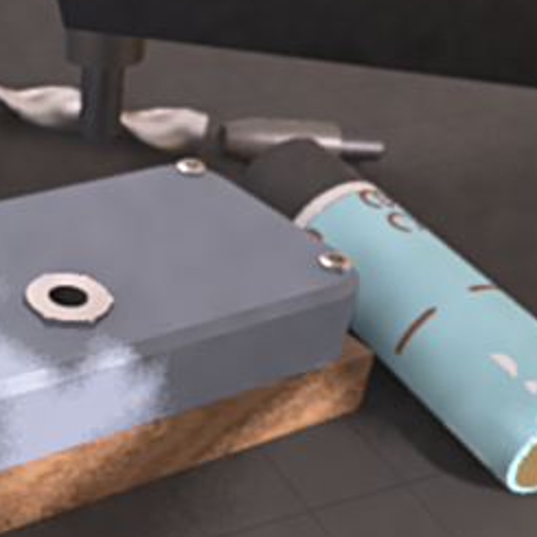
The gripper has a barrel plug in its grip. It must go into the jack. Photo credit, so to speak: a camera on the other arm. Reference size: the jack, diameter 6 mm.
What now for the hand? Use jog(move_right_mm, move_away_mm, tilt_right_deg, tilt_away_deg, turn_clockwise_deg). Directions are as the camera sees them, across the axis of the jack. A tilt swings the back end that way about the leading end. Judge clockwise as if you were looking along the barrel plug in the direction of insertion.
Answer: jog(-1.8, -0.6, 3, -1, 0)
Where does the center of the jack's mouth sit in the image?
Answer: (68, 296)
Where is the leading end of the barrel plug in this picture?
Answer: (99, 135)
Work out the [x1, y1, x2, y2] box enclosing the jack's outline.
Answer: [47, 285, 89, 308]
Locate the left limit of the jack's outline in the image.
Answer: (47, 293)
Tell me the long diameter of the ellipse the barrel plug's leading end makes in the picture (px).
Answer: 30 px
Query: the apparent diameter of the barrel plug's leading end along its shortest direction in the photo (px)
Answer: 11 px
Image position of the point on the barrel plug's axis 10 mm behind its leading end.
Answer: (103, 63)
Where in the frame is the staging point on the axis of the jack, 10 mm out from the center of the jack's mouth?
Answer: (74, 237)
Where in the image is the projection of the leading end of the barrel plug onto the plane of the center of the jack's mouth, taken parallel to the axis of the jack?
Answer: (81, 295)
